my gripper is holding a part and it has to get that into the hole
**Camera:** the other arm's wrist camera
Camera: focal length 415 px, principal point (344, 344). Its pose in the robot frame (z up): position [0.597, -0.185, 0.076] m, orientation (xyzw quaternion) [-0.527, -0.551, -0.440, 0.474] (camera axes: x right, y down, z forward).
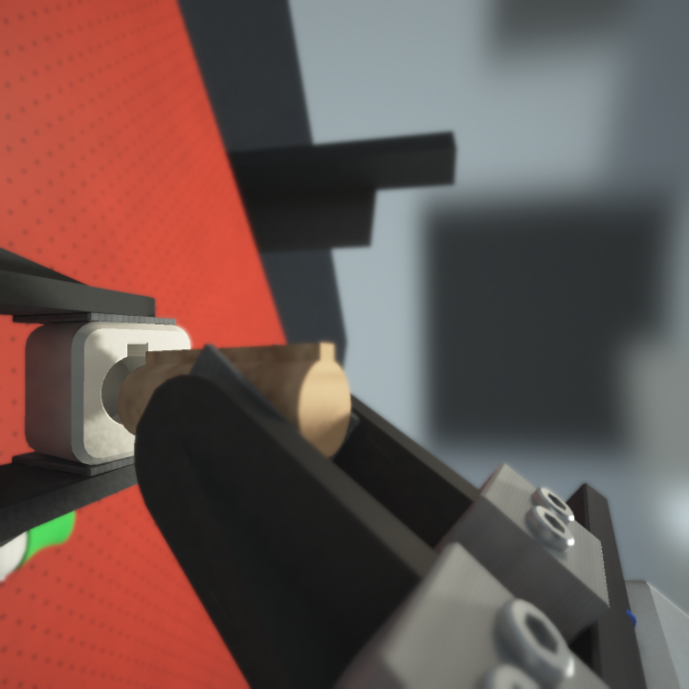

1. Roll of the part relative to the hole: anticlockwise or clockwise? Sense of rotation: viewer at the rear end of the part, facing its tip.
Clockwise

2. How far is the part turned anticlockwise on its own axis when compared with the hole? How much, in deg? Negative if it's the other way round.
-3.4

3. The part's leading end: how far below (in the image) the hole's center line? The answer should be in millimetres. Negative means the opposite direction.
+2

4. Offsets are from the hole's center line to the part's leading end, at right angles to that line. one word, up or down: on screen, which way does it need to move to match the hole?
up

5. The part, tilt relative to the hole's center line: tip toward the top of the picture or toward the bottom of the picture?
Down

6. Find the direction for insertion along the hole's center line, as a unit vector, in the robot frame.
[-0.03, 0.34, -0.94]

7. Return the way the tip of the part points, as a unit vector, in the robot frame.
[0.01, 0.34, -0.94]

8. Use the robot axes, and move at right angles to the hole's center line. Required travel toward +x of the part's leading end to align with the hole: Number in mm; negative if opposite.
-1

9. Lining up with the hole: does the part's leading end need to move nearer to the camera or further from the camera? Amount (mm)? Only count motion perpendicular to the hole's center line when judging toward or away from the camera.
2 mm further

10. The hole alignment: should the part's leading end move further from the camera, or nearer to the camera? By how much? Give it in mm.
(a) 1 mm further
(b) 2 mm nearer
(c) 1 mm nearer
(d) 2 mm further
d
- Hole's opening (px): (137, 390)
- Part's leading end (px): (152, 400)
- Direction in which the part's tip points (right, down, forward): [-0.87, 0.04, 0.49]
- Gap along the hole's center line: 7 mm
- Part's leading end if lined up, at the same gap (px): (162, 392)
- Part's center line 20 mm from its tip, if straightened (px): (239, 409)
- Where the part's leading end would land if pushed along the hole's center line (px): (127, 398)
